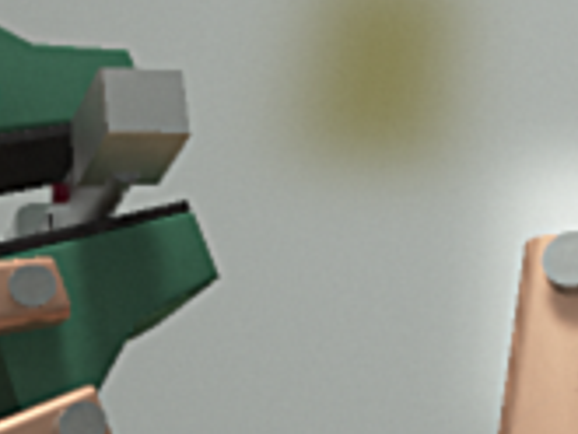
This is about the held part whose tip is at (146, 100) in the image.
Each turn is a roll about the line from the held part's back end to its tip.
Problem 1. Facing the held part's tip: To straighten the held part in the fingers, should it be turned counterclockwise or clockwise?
counterclockwise
